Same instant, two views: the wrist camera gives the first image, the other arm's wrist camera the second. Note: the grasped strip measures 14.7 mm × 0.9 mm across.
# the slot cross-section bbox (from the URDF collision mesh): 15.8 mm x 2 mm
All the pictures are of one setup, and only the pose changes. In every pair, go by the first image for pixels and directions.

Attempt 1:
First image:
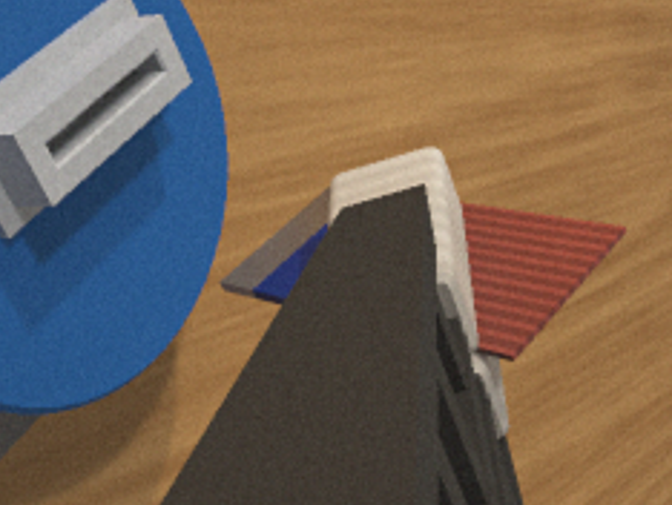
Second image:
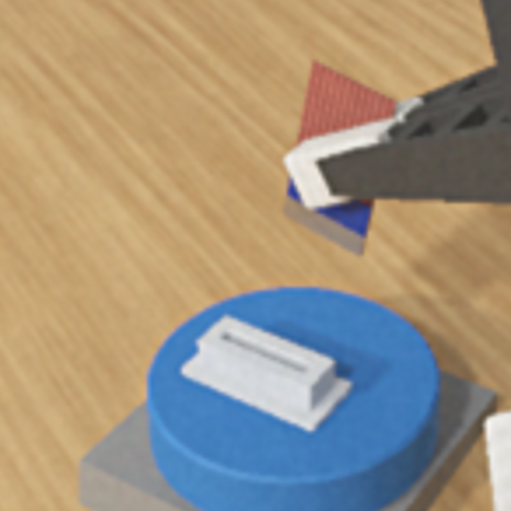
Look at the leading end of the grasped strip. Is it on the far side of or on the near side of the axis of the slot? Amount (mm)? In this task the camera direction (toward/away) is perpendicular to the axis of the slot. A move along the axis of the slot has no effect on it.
Far side, 3.4 mm
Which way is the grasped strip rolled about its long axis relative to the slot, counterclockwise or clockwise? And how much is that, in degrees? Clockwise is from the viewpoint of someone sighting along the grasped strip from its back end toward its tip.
0.0°
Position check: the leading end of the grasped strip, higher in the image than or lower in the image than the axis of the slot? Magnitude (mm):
Lower, 11.4 mm
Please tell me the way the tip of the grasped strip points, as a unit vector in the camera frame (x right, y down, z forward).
[-0.73, -0.13, 0.67]

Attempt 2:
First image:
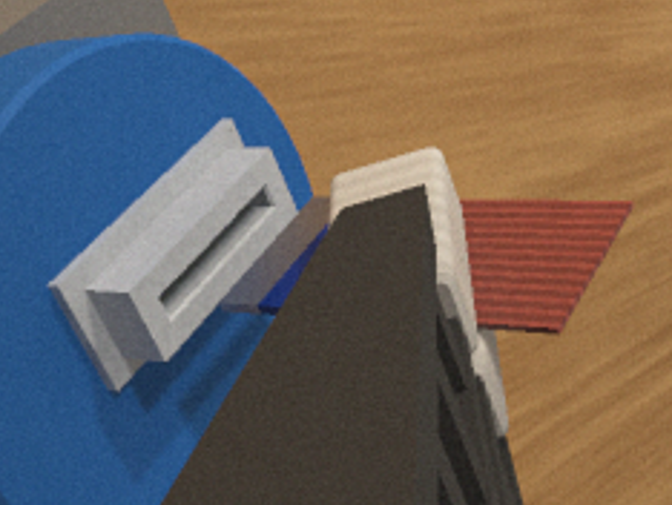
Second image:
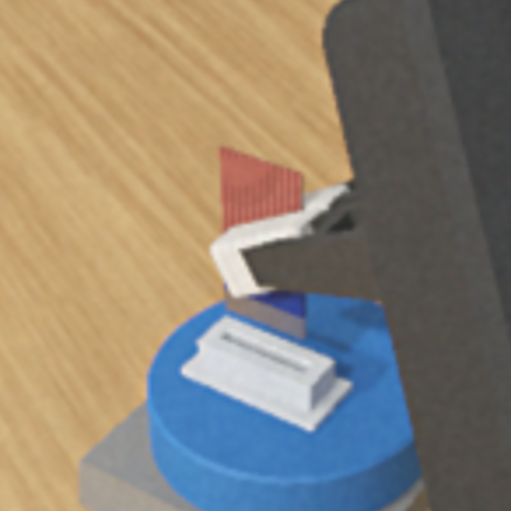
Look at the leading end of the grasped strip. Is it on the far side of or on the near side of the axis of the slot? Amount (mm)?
0.0 mm
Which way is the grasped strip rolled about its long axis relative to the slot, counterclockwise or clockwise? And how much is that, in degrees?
0.0°
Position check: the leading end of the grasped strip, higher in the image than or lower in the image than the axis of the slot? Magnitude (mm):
0.0 mm
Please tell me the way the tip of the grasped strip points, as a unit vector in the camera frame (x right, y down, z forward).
[-0.83, -0.02, 0.56]
